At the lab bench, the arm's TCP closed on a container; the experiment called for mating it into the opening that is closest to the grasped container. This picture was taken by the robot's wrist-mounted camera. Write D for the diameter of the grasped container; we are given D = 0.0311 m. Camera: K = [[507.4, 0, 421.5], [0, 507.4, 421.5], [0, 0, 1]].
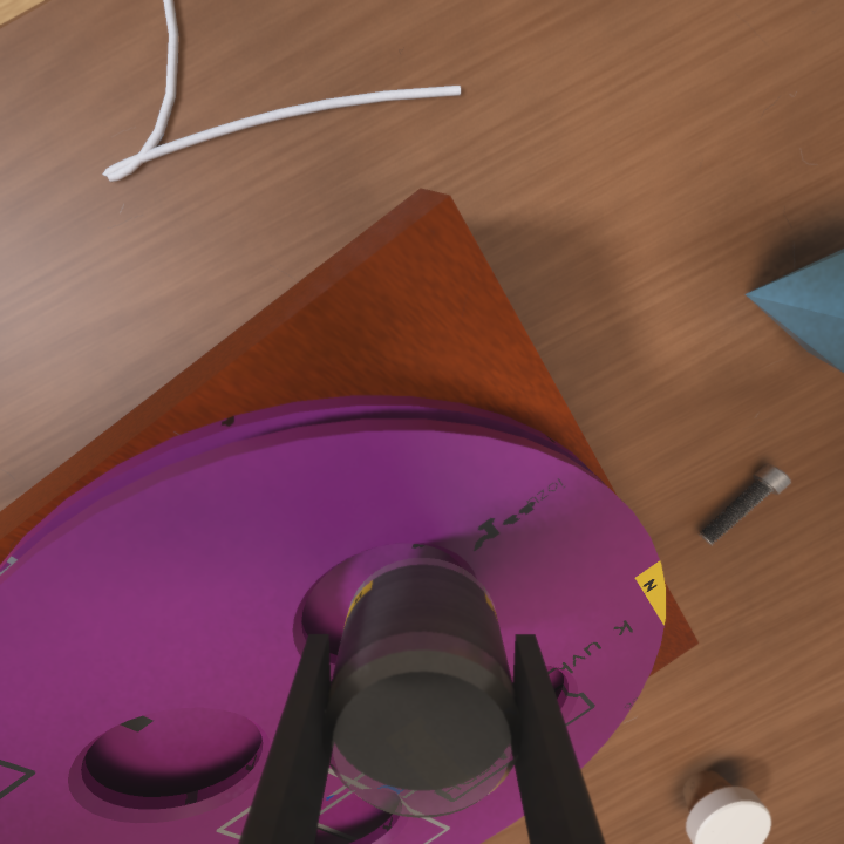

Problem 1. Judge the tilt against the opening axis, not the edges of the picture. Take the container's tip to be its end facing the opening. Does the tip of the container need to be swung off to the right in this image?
No.
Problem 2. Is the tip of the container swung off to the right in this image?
Yes.
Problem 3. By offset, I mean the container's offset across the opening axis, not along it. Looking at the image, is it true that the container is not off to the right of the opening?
No
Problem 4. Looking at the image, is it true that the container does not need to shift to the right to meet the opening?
Yes
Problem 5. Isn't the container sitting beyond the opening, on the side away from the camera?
No
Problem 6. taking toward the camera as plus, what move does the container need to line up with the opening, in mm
-5.8 mm
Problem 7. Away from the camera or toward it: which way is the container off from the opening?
toward
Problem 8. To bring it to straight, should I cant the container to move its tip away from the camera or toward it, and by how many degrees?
Tip toward the camera, 17.5°
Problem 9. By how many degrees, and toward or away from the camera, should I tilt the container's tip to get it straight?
17.5 degrees, toward the camera.
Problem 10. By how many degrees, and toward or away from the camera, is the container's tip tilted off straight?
17.5 degrees, away from the camera.
